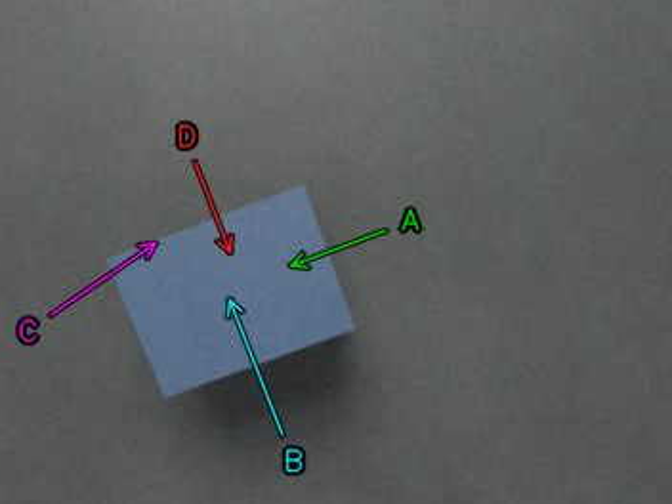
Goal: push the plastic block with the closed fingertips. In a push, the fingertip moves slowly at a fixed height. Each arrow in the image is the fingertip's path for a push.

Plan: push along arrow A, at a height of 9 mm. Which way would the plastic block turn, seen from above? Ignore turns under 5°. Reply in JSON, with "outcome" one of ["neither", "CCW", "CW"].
{"outcome": "neither"}
